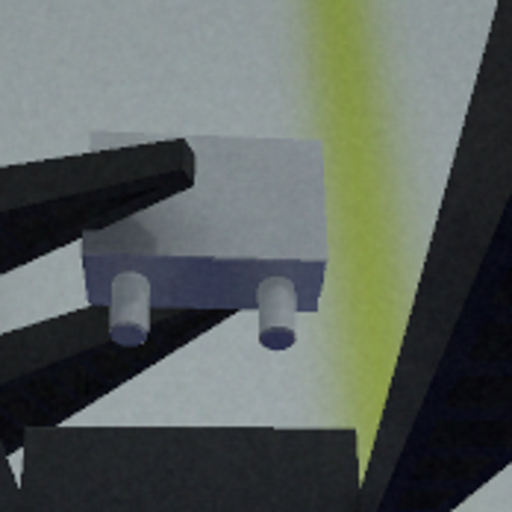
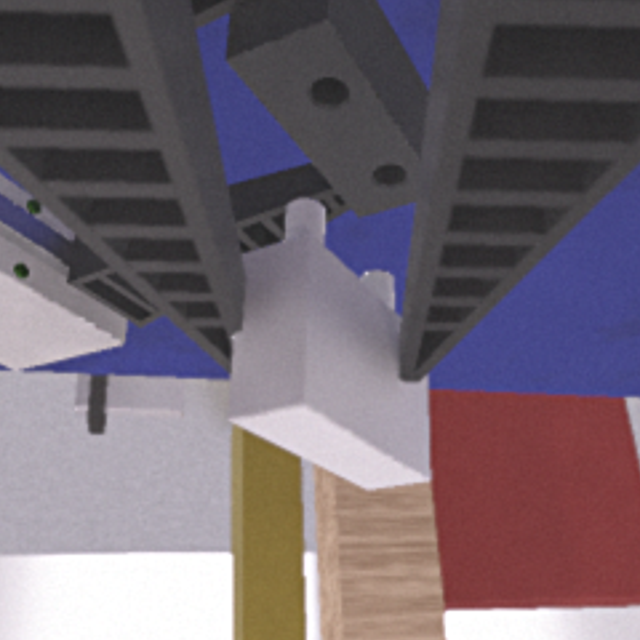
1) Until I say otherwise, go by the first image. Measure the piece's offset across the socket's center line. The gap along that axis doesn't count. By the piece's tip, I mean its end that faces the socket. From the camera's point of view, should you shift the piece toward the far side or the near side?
The far side
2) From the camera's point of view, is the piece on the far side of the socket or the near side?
The near side
